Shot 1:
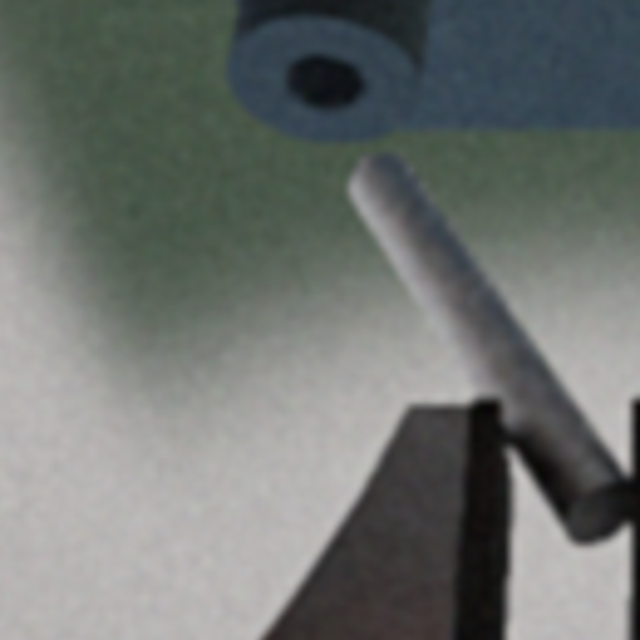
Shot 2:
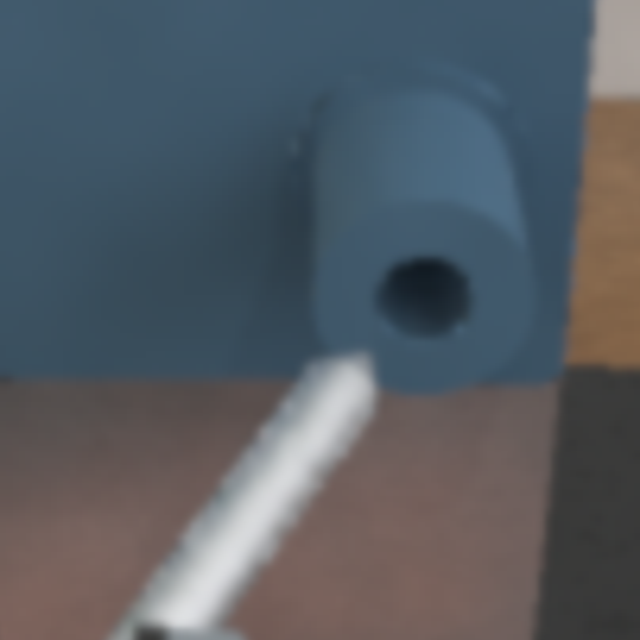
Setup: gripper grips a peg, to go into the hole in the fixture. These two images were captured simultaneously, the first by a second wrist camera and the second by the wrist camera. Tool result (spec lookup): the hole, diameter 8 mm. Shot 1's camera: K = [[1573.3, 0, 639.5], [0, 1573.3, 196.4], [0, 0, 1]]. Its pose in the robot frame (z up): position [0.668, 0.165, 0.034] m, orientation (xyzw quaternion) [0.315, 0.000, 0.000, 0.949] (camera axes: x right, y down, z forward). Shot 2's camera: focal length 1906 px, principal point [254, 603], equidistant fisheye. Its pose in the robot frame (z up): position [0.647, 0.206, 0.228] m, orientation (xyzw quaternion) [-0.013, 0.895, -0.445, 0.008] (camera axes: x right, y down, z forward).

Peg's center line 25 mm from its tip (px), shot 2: [207, 574]
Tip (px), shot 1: [367, 161]
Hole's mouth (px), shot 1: [324, 83]
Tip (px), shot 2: [363, 359]

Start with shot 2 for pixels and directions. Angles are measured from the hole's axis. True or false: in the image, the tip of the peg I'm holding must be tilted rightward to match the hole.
False

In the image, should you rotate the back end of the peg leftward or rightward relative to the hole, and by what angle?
Rightward, 29°

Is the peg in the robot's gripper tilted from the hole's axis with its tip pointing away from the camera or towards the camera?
Towards

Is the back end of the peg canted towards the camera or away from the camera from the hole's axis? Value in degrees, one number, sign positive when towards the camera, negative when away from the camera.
-14
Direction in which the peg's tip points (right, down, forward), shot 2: [0.49, -0.71, 0.51]
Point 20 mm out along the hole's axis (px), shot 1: [298, 249]
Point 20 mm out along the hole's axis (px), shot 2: [436, 422]

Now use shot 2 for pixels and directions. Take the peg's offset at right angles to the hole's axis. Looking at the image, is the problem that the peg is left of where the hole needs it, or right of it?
It's left of it.
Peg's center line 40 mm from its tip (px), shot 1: [545, 427]
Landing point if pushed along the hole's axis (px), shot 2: [361, 301]
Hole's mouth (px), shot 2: [424, 300]
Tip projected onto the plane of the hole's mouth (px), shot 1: [378, 82]

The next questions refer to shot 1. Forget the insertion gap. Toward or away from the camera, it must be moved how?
Away from the camera

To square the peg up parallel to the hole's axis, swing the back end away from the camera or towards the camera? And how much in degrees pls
Away, 23 degrees

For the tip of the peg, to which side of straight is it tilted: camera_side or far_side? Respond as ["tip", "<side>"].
["tip", "far_side"]
